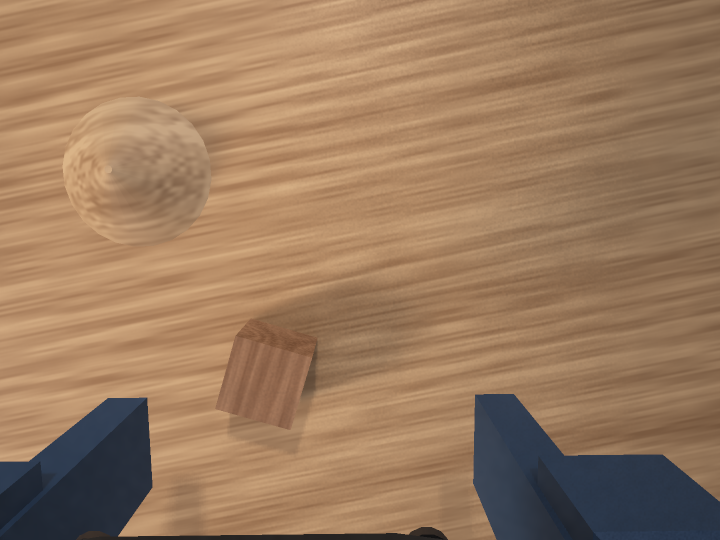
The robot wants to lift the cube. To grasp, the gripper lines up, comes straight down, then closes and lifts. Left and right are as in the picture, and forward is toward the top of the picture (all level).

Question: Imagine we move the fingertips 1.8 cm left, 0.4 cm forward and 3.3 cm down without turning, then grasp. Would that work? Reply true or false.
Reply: false

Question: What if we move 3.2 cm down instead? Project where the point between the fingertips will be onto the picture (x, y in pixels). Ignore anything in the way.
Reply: (321, 390)

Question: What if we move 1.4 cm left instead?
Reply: (249, 440)

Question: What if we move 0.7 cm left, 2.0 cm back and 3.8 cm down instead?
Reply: (299, 446)

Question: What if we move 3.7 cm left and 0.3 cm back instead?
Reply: (150, 451)

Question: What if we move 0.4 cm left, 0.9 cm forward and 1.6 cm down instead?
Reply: (299, 377)
